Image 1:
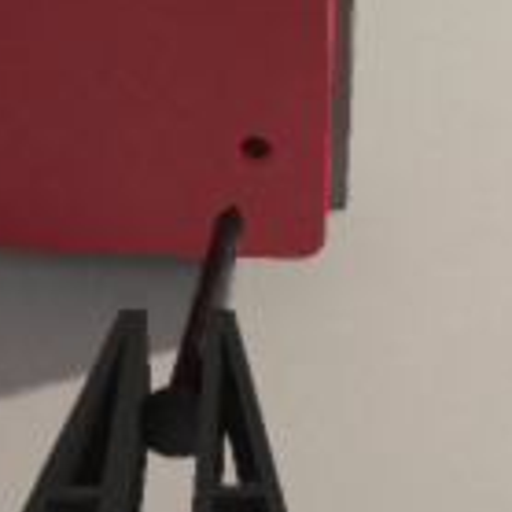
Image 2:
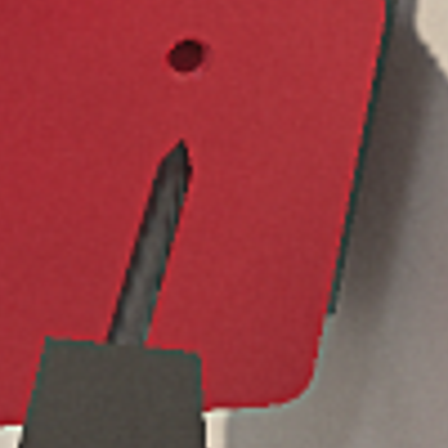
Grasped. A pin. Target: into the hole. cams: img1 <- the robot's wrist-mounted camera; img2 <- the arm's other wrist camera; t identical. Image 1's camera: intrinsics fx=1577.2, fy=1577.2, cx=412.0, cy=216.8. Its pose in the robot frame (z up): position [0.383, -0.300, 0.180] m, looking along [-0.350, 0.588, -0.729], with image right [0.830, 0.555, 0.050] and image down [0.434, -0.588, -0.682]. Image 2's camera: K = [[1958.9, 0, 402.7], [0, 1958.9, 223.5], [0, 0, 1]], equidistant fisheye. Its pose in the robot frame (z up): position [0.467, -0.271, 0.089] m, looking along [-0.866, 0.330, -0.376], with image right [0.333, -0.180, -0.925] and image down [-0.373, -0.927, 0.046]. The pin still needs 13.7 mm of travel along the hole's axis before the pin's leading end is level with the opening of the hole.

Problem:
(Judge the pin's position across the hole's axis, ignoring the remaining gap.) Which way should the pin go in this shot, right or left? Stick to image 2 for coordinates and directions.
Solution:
It should go right.
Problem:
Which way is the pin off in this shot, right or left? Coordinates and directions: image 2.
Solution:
It's off to the left.
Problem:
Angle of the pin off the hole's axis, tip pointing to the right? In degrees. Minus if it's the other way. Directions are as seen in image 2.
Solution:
20.5
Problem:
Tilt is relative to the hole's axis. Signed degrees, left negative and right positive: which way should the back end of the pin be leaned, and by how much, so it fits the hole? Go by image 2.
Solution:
+20.5°
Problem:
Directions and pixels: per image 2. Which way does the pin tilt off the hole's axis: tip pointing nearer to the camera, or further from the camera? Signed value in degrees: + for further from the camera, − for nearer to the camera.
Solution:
10.6
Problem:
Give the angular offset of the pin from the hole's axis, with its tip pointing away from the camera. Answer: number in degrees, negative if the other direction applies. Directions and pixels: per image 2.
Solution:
10.6
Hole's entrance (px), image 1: (253, 151)
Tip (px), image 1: (234, 205)
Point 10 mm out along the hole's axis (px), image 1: (247, 205)
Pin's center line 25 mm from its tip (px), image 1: (210, 295)
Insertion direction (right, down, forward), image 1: [0.01, -0.73, 0.68]
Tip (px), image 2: (182, 141)
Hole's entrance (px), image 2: (188, 60)
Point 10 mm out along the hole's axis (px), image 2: (212, 110)
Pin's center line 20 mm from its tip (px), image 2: (150, 255)
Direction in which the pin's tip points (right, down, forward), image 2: [0.06, -0.55, 0.83]
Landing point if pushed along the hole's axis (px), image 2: (151, 71)
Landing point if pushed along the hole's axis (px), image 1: (243, 130)
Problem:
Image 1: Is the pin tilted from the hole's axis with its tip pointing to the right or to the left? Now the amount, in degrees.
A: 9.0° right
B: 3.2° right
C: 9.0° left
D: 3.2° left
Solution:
B
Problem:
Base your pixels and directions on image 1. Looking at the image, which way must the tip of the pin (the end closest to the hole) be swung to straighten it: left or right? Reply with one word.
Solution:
left
